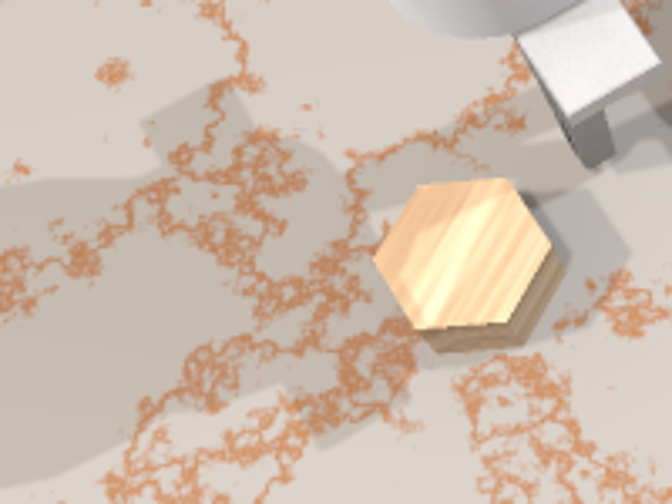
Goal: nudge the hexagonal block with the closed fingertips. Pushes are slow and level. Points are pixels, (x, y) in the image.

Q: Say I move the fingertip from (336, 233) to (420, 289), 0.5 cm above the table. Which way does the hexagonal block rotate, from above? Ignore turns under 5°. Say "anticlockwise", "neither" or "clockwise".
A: anticlockwise
